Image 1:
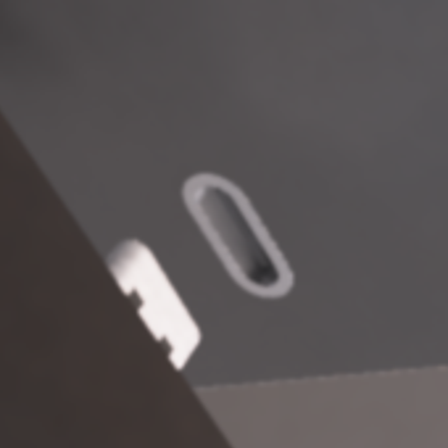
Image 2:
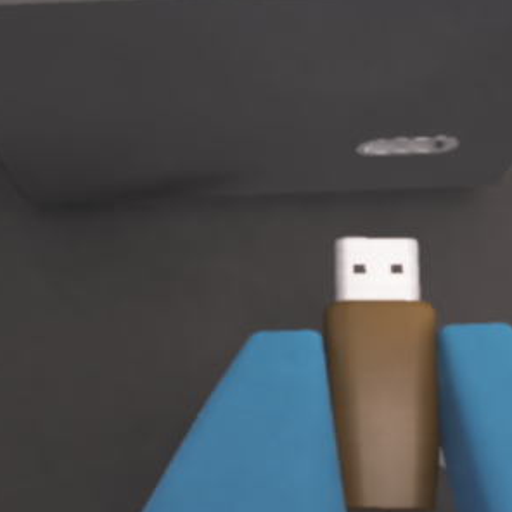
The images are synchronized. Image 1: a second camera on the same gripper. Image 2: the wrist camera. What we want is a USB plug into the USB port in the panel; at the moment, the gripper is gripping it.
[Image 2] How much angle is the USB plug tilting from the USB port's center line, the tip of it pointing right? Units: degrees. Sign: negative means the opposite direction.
2
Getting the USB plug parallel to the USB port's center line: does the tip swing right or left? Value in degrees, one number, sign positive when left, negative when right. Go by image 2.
2
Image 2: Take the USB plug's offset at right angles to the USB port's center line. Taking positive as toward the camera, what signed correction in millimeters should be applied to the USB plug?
-3.0 mm
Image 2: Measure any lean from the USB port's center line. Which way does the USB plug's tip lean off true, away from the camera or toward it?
Away
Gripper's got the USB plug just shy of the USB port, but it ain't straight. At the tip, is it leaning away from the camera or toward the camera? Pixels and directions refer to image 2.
Away
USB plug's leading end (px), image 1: (159, 291)
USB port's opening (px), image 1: (238, 236)
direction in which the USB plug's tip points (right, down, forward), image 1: [0.47, -0.69, 0.55]
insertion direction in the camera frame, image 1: [0.47, -0.72, 0.50]
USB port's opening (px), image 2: (407, 146)
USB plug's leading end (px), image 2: (375, 240)
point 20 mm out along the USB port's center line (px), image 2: (423, 333)
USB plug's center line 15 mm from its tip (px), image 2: (380, 388)
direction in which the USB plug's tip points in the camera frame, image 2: [0.02, -0.95, 0.31]
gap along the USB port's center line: 10.7 mm
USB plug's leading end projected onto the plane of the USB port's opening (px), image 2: (367, 140)
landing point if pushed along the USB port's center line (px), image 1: (234, 179)
